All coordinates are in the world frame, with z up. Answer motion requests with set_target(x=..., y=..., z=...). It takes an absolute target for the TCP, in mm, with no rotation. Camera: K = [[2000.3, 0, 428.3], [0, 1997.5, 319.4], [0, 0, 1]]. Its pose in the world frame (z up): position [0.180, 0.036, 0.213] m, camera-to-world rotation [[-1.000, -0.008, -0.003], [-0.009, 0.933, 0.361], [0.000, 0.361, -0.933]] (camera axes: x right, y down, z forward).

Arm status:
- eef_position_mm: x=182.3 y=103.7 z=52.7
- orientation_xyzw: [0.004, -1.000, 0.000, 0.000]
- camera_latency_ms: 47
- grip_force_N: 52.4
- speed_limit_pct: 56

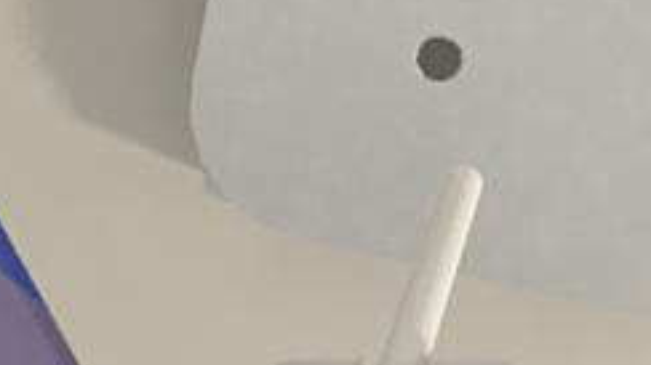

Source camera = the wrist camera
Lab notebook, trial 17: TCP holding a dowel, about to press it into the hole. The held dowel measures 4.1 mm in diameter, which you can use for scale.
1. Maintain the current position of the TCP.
set_target(x=182.3, y=103.7, z=52.7)

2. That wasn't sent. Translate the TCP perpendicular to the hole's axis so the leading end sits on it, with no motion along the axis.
set_target(x=184.4, y=100.5, z=52.7)
